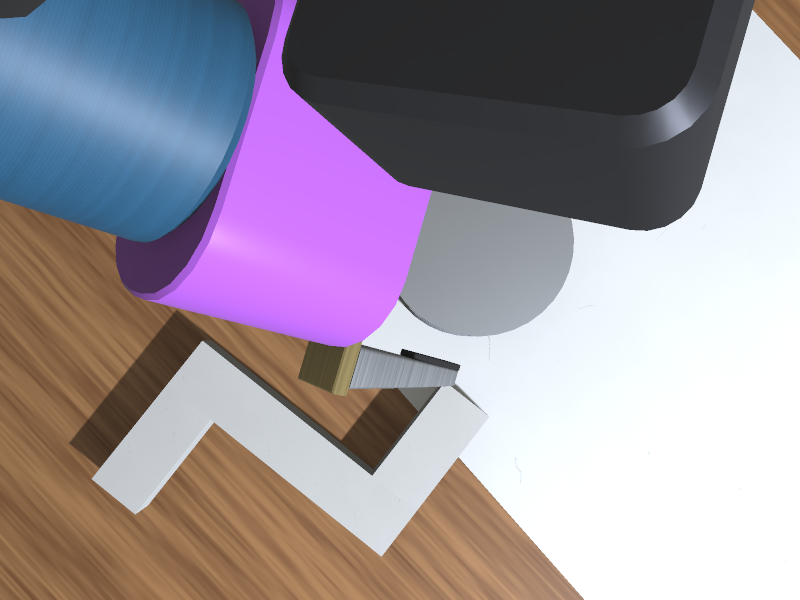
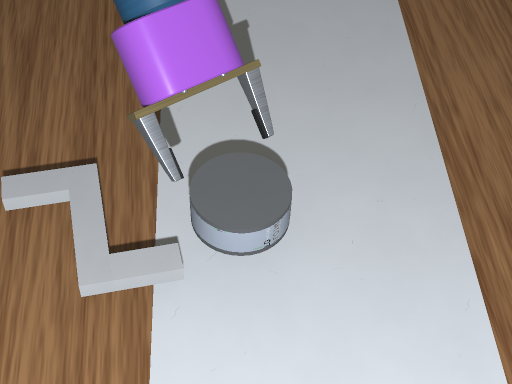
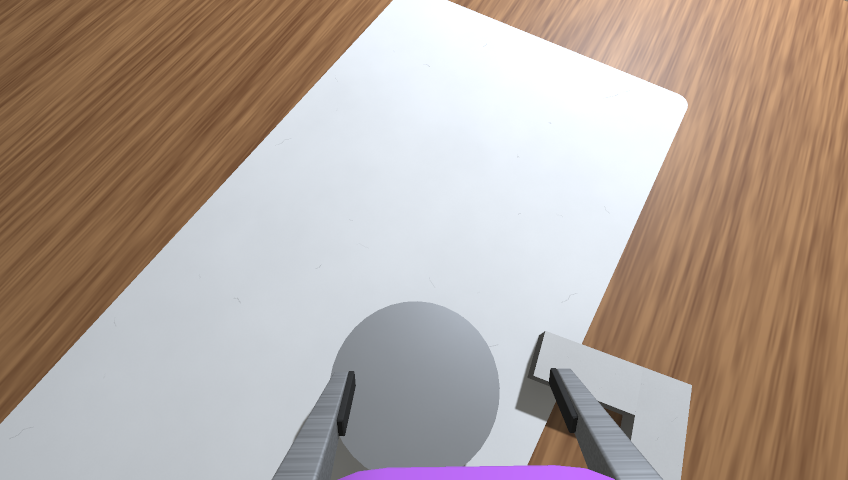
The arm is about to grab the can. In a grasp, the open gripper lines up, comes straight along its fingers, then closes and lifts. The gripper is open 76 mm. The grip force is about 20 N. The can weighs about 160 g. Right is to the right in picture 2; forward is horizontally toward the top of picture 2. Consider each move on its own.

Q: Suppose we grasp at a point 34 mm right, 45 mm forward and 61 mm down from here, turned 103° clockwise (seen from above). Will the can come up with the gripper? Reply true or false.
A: false

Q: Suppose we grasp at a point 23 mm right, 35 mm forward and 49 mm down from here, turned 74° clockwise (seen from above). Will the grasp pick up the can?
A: No.

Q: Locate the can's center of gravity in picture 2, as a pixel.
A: [240, 203]

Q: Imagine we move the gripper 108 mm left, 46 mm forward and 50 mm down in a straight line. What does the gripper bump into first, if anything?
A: Nothing
